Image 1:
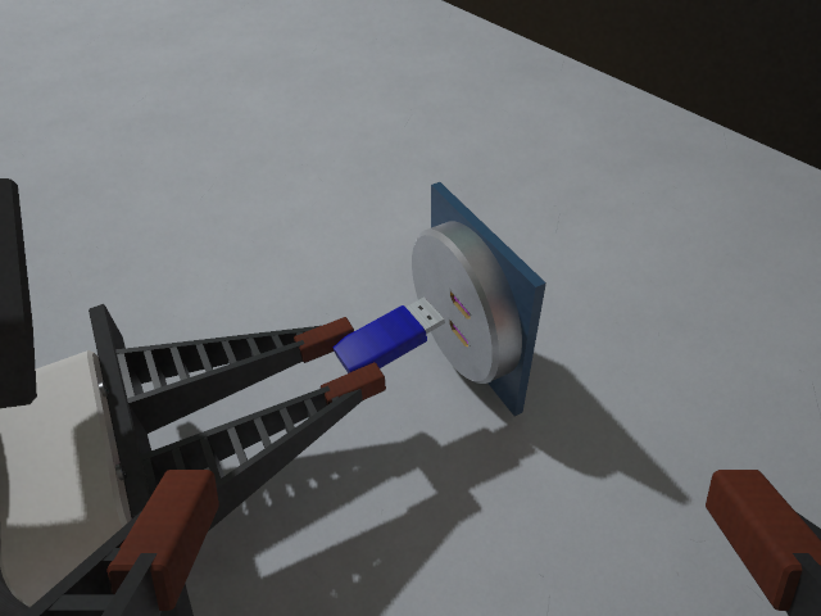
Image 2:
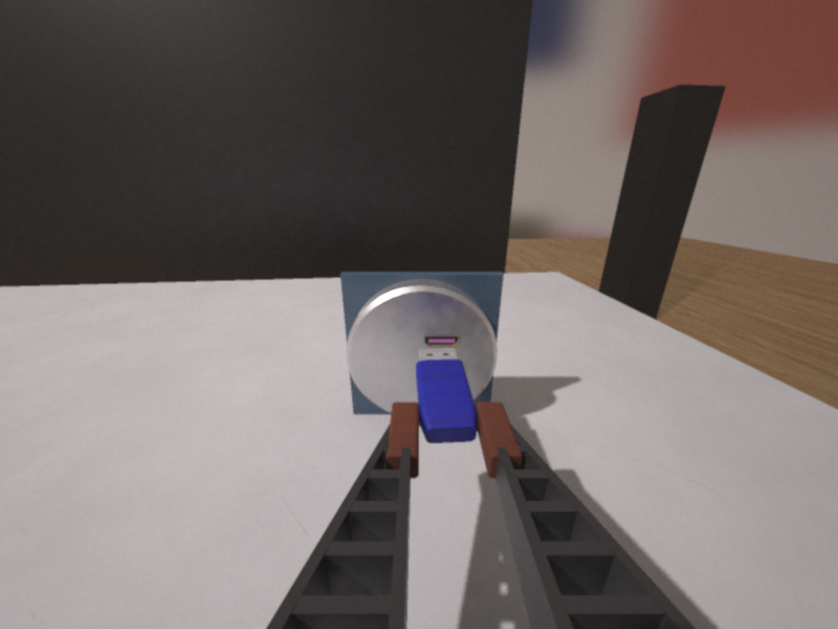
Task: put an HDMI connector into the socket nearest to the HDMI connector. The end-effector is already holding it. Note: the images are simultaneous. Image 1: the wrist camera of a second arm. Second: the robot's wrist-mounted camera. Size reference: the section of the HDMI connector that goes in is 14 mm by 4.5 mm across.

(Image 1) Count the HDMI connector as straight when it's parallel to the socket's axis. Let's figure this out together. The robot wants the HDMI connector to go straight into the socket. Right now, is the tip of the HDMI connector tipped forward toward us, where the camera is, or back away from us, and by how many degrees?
Forward toward us, 3 degrees.
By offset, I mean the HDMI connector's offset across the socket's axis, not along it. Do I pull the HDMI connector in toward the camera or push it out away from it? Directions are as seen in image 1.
Pull it in toward the camera, 1.9 mm.
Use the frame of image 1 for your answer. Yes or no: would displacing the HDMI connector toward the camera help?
Yes
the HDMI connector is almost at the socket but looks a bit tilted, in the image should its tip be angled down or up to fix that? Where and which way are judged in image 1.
its tip should be angled down.
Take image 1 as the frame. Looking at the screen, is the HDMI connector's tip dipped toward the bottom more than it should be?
No
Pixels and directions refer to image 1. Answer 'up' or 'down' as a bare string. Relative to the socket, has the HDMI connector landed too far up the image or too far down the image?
up
